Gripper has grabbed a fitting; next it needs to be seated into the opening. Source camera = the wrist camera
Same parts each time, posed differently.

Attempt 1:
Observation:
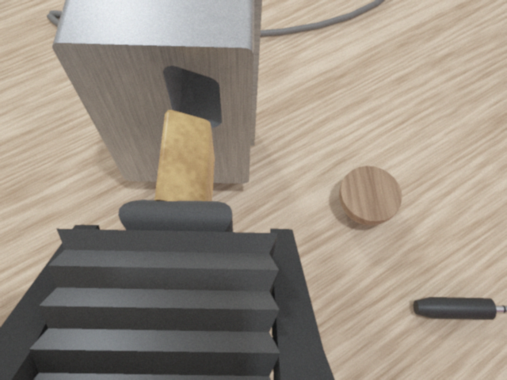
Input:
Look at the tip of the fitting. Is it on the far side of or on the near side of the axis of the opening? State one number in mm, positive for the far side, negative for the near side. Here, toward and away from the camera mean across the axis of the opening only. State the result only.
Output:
-0.3

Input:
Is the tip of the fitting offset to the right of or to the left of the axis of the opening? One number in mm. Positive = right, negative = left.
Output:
+0.1

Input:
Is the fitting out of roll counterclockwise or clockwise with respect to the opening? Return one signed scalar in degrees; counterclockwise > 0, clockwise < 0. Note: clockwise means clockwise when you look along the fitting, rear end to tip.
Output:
0.0

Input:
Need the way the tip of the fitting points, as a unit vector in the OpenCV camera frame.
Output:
[0.01, -0.90, 0.43]

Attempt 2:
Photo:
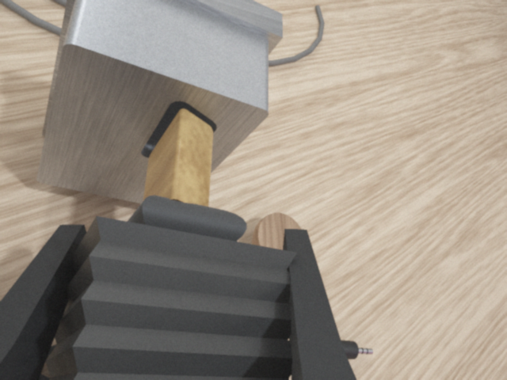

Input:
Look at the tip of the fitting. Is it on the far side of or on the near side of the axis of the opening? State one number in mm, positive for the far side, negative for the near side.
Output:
-0.7

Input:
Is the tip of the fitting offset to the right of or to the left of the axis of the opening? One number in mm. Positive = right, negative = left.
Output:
+1.0

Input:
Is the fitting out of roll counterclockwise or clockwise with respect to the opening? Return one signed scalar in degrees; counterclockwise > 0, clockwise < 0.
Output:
0.0

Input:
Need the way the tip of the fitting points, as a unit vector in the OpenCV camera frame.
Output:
[0.01, -0.90, 0.43]

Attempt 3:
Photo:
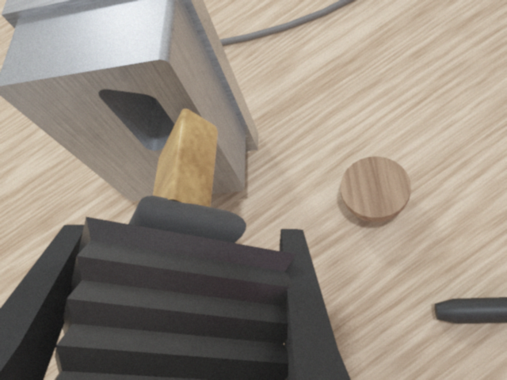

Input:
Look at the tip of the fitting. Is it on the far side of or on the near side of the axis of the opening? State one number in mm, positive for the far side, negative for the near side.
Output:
-7.0

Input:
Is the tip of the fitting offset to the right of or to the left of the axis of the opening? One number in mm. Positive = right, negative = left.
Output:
+15.2

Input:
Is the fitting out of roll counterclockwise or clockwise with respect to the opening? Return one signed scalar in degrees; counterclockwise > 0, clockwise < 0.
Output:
-36.9

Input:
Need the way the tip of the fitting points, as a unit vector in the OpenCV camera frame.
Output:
[0.05, -0.91, 0.42]

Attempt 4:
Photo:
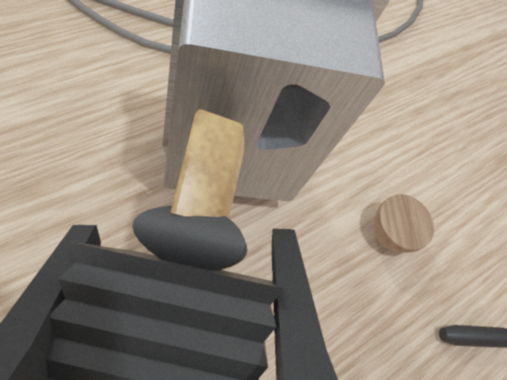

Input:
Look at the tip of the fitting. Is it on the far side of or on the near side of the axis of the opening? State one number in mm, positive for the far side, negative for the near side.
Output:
-6.1

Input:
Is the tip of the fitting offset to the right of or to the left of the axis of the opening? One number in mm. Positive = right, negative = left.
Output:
-23.2

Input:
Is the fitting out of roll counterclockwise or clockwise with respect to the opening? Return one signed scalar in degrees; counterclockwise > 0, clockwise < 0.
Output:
+12.0

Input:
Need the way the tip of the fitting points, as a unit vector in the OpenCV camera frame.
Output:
[0.21, -0.96, 0.17]

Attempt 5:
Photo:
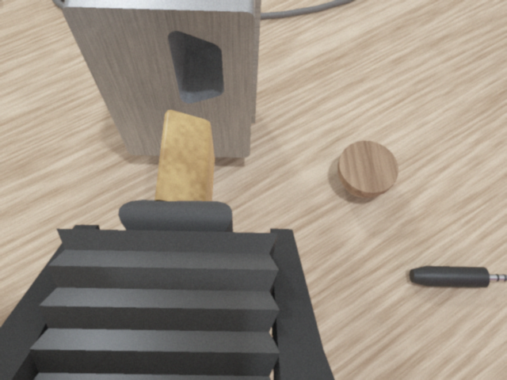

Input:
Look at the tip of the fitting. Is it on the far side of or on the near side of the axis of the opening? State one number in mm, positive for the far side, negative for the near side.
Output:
0.0

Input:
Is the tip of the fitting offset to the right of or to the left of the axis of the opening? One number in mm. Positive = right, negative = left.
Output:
0.0

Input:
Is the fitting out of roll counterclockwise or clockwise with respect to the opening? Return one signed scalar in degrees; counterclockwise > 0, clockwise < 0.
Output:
0.0

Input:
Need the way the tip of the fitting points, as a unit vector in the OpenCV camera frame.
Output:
[0.01, -0.90, 0.43]

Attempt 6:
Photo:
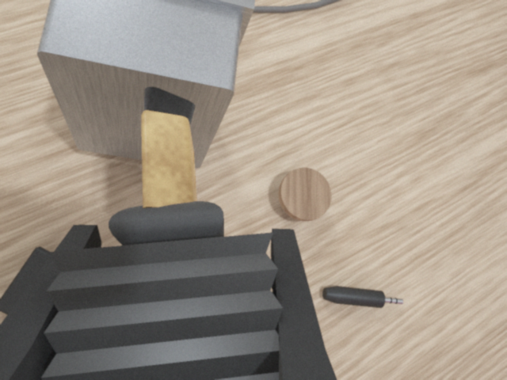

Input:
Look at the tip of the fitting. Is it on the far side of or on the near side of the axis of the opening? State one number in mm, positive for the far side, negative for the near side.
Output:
-15.9

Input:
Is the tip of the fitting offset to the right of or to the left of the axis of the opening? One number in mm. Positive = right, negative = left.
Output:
+2.0

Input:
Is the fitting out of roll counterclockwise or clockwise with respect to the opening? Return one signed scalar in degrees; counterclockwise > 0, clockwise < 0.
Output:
+10.8

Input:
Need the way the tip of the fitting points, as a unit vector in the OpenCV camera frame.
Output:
[-0.11, -0.93, 0.34]

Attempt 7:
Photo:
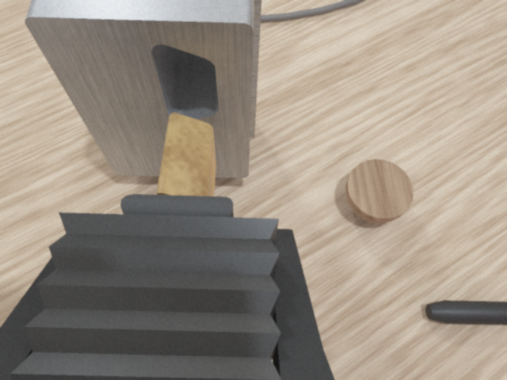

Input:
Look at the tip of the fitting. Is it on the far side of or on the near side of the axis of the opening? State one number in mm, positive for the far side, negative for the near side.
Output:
+17.9

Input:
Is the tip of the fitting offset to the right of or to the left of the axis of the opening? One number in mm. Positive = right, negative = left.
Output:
+3.7

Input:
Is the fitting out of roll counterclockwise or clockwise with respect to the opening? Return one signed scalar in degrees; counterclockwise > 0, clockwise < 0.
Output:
0.0

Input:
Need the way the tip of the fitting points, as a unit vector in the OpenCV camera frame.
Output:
[0.02, -0.85, 0.53]

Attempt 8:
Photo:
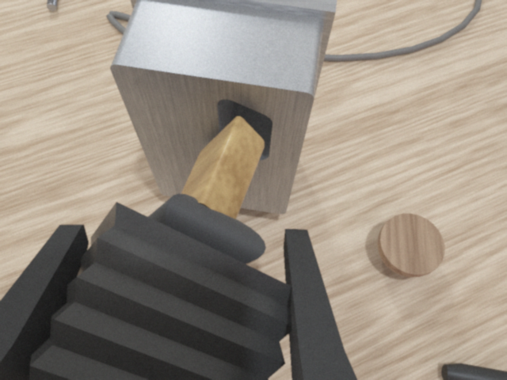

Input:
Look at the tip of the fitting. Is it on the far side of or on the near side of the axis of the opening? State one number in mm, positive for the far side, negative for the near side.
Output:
-0.6

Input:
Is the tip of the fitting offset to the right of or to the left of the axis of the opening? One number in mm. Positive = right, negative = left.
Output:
-3.1

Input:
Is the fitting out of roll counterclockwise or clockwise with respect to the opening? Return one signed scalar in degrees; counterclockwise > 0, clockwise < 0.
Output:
-26.0

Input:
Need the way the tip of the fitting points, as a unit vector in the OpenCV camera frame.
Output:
[0.33, -0.86, 0.40]
